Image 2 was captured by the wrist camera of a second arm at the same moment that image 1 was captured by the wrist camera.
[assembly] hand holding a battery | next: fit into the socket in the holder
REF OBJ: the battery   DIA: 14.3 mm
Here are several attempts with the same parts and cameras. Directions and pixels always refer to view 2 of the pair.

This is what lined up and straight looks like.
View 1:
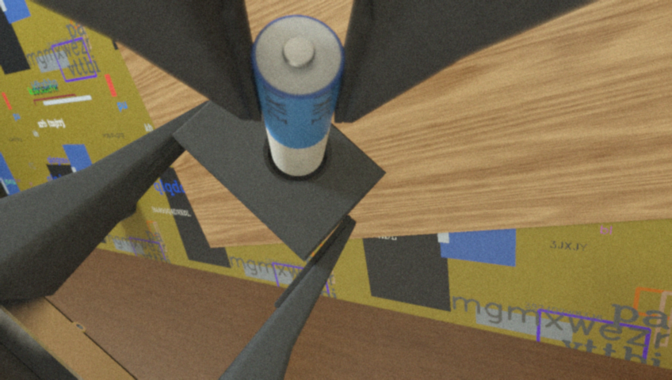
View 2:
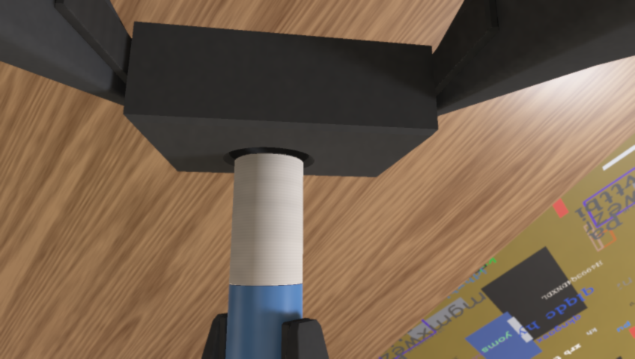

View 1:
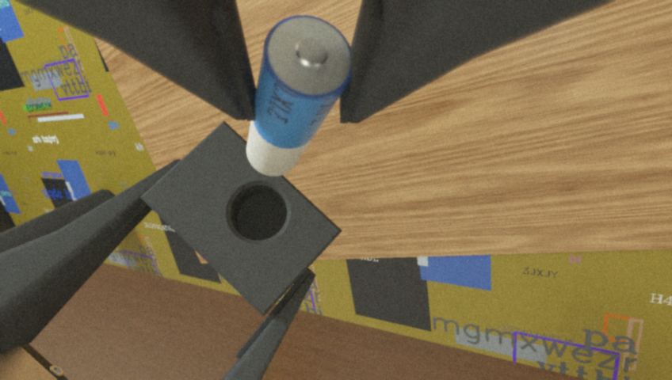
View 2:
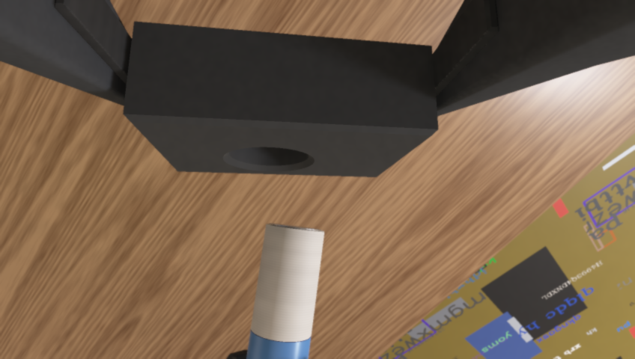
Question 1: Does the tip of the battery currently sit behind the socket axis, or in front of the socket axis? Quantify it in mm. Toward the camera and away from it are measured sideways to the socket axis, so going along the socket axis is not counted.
14.4 mm behind

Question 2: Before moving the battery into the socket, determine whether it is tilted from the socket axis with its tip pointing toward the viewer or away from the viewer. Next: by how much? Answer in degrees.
7° toward
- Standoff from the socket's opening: 12.5 mm

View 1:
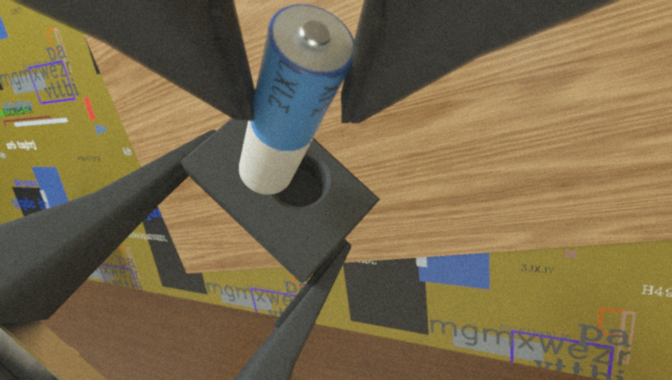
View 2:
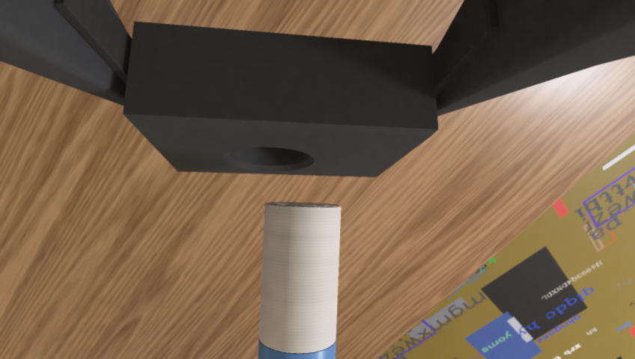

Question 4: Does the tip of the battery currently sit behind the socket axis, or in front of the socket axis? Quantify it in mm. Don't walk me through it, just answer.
7.0 mm in front

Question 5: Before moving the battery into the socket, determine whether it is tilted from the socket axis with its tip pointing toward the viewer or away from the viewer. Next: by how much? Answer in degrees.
11° toward
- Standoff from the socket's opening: 10.1 mm

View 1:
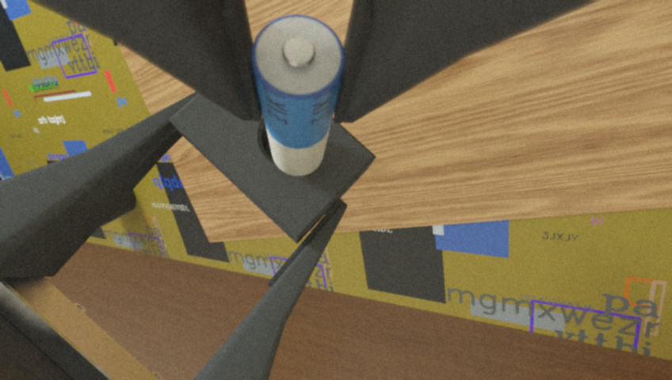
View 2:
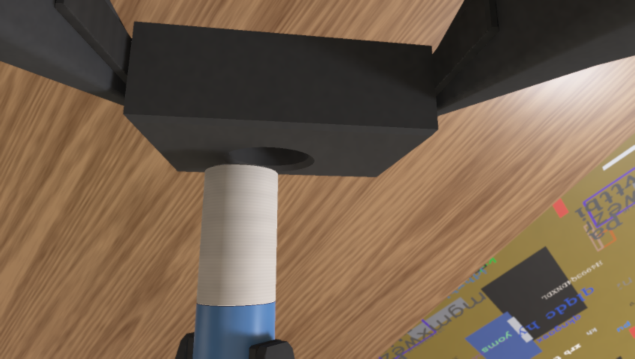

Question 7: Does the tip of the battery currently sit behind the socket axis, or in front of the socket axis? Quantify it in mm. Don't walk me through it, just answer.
2.4 mm in front

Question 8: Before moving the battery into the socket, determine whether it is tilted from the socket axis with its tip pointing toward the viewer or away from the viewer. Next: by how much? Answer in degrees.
0°
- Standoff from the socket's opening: 3.2 mm

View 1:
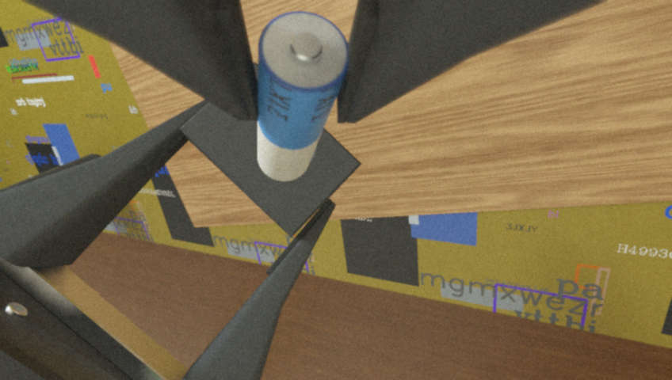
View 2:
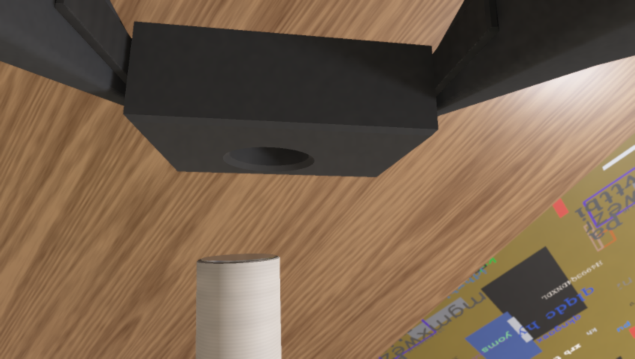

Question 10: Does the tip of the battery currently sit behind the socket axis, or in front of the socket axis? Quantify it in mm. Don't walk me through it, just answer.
7.5 mm in front

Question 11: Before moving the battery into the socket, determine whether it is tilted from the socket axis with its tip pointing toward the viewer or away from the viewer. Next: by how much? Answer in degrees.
6° toward
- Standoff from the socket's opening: 20.0 mm

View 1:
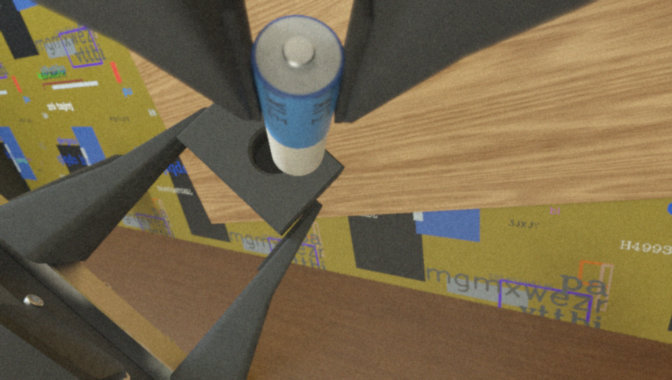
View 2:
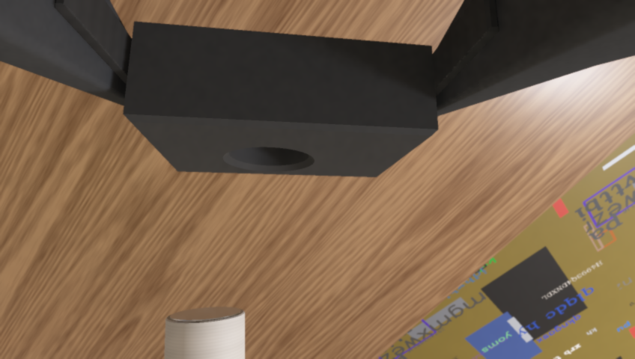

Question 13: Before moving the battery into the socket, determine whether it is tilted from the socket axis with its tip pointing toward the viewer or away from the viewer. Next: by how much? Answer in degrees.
3° toward
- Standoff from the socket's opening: 30.3 mm
